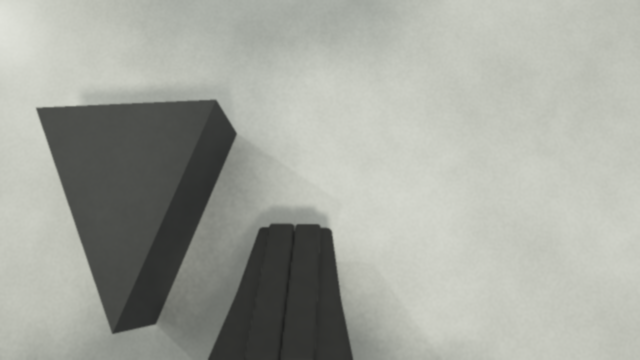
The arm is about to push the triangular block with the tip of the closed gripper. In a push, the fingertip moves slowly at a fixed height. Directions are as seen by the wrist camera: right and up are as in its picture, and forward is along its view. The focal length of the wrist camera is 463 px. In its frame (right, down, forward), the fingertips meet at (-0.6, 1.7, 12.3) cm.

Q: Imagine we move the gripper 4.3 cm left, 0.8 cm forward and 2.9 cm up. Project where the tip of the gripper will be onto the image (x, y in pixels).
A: (143, 138)

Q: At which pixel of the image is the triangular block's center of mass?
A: (143, 186)

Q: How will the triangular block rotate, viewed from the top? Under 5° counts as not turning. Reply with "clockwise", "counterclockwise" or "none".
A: counterclockwise

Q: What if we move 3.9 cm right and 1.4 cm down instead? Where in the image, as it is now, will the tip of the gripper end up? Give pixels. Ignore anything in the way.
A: (442, 298)

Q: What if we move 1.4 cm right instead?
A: (348, 245)
